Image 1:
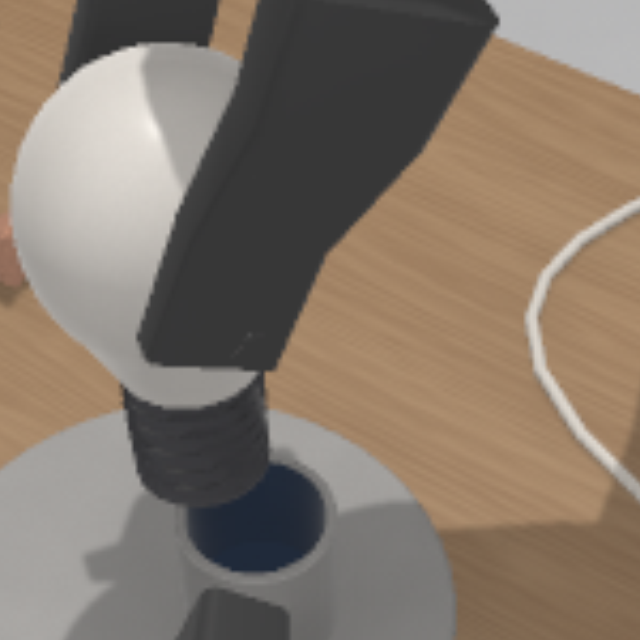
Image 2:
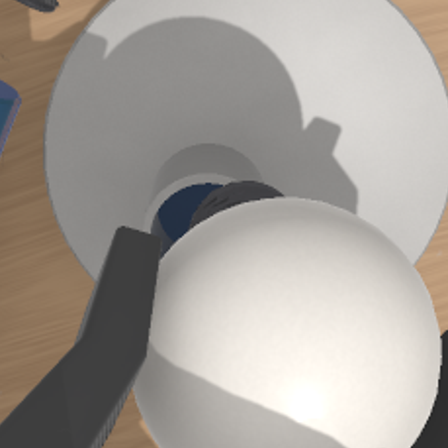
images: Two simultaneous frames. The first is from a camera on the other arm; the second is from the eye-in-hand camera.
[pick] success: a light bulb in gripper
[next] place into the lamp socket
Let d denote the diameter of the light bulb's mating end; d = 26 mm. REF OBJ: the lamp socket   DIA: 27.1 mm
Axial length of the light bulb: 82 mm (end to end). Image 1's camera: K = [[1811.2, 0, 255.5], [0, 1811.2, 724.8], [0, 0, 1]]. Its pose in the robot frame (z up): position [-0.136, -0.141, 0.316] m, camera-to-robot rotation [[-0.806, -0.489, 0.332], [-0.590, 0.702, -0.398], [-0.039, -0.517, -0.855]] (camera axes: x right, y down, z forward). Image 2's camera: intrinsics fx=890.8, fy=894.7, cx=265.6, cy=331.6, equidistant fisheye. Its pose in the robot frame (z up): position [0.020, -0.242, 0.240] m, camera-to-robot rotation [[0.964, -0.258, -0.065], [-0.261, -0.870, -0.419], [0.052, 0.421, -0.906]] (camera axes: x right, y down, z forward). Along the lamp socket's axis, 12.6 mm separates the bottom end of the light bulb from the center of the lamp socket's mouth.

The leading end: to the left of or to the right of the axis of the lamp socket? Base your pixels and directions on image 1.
Left
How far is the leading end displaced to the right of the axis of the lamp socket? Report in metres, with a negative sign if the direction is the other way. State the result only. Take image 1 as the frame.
-0.0090
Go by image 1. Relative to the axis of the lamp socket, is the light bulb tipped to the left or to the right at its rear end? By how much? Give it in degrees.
Left, 1°
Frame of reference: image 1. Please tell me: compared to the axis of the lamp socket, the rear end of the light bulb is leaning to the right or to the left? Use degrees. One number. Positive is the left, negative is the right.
1
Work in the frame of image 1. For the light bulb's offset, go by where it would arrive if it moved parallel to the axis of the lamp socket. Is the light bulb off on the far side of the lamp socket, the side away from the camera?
Yes
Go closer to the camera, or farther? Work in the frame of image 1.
Closer.
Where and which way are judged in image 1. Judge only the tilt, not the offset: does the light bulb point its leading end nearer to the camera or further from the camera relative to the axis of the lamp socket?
Nearer
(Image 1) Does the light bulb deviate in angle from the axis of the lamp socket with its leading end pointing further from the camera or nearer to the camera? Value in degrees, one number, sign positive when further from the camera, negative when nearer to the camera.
-5
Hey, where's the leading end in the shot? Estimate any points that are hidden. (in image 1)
(203, 460)
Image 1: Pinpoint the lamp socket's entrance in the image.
(255, 516)
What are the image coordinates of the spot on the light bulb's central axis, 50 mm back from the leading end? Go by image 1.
(174, 245)
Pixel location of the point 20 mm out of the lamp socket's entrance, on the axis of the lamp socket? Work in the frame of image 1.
(251, 448)
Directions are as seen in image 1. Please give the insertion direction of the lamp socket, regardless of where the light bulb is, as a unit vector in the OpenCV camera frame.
[0.04, 0.52, 0.86]
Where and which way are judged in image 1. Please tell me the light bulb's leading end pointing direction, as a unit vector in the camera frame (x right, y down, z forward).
[0.07, 0.59, 0.81]
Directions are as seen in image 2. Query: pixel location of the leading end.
(244, 234)
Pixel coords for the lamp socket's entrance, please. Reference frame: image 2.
(207, 238)
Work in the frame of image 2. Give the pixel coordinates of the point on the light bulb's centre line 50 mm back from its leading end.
(278, 335)
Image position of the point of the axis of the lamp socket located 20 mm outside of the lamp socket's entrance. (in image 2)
(206, 268)
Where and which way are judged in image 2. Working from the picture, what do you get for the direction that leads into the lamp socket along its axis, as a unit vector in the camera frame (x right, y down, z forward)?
[-0.05, -0.42, 0.91]
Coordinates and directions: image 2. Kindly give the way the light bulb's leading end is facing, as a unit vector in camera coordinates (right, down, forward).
[-0.14, -0.44, 0.89]
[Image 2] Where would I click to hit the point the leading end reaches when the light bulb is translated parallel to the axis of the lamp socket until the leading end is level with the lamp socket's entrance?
(243, 217)
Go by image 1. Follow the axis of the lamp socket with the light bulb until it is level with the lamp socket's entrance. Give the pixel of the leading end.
(207, 502)
